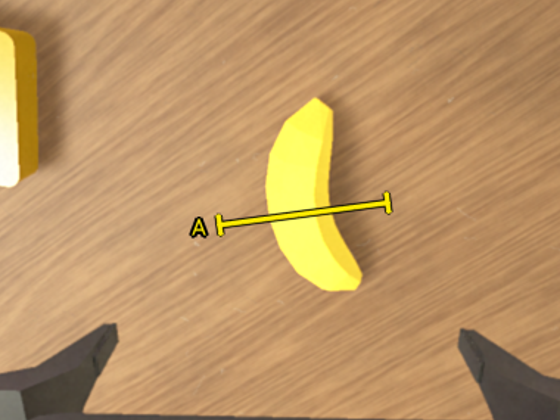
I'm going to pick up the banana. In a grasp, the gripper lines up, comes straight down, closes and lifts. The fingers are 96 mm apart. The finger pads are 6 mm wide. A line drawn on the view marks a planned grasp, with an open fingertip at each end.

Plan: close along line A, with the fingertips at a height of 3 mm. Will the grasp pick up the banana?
Yes.
